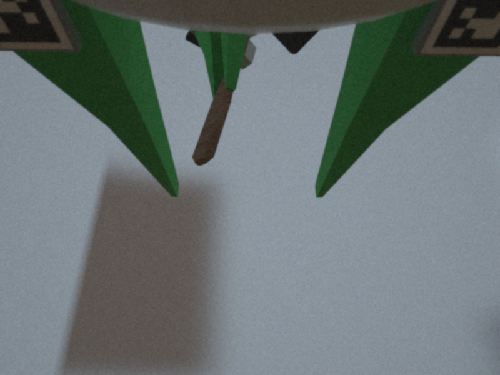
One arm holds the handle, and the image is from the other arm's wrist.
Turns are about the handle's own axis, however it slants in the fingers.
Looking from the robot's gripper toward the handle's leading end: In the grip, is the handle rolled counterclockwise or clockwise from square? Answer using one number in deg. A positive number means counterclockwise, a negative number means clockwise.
15

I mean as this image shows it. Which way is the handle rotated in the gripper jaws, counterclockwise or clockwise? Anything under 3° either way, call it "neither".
Clockwise

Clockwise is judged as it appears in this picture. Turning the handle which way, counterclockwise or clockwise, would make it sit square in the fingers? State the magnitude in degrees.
Counterclockwise, 15°

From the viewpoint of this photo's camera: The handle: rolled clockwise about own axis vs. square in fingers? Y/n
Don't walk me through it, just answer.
Yes
